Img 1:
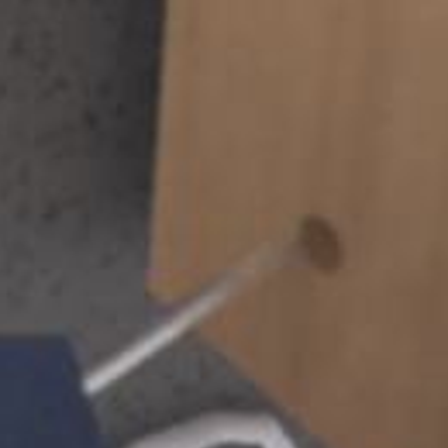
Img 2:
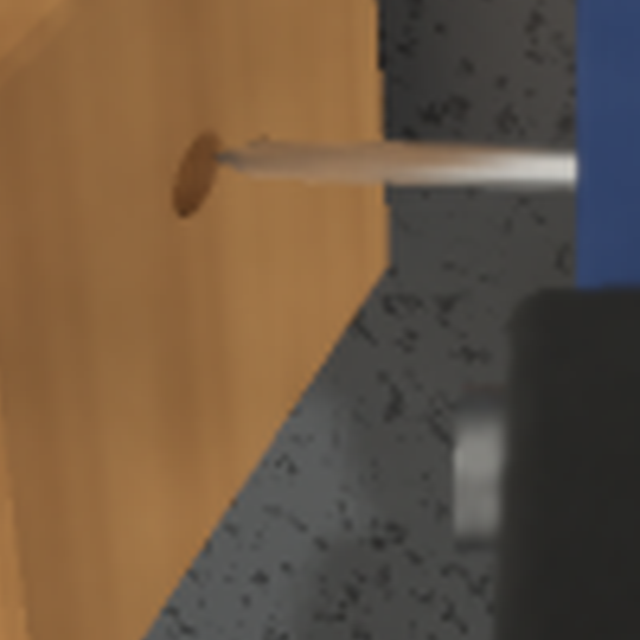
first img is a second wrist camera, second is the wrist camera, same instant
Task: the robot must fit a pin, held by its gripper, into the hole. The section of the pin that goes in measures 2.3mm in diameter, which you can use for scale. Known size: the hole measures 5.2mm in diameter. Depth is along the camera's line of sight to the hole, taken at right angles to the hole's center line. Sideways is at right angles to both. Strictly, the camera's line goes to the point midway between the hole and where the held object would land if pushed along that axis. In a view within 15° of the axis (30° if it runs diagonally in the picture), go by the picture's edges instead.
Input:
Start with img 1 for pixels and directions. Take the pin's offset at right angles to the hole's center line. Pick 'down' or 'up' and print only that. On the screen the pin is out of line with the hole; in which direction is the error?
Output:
up
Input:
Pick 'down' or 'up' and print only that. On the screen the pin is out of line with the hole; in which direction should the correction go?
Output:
down
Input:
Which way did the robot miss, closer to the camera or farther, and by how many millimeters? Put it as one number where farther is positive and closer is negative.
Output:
+1.2 mm
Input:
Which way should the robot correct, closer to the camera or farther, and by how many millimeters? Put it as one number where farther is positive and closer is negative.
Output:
-1.2 mm
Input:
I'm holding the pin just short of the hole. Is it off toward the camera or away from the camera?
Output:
It's off away from the camera.
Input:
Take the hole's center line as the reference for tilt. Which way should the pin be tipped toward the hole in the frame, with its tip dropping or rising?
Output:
dropping
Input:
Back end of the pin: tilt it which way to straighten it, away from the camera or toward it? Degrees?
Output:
Toward the camera, 12°
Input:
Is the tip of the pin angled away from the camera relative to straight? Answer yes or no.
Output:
no
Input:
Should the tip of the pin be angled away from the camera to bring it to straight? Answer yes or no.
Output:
yes
